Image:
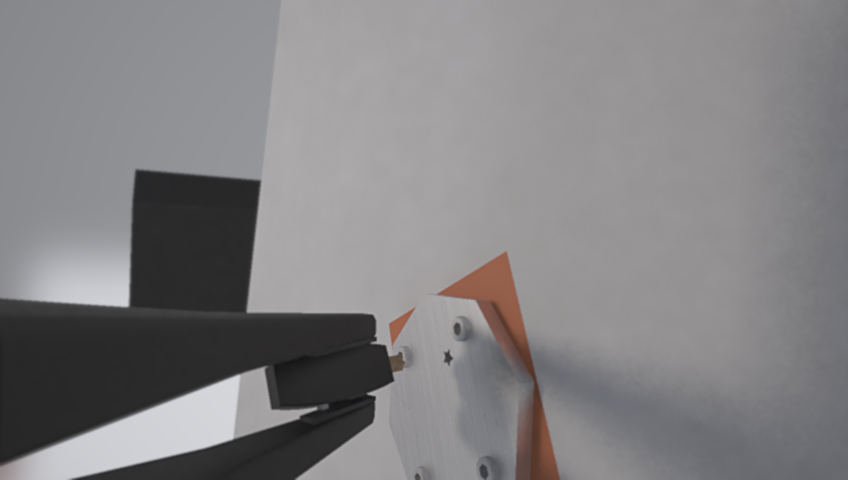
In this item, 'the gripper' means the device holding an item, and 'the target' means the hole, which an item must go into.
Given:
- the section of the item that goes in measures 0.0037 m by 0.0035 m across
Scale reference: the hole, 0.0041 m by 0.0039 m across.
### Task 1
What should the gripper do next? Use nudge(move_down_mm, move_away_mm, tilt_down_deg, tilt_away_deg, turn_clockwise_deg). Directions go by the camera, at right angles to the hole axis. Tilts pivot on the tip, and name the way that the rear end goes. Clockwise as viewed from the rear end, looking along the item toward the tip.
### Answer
nudge(-0.4, -1.8, -6, 5, -1)
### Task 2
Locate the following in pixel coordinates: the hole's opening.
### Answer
(447, 357)
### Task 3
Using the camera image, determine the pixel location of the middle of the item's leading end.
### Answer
(401, 361)
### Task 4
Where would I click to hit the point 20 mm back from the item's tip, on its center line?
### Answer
(322, 377)
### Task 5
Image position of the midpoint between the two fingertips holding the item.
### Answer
(370, 367)
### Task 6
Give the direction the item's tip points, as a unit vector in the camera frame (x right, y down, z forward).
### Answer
[0.79, -0.02, 0.61]
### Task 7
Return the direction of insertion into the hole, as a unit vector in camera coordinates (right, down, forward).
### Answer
[0.85, 0.07, 0.52]
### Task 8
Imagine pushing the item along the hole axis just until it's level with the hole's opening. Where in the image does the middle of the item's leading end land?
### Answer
(443, 359)
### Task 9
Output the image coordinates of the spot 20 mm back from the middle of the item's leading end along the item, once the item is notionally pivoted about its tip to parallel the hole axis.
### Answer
(318, 366)
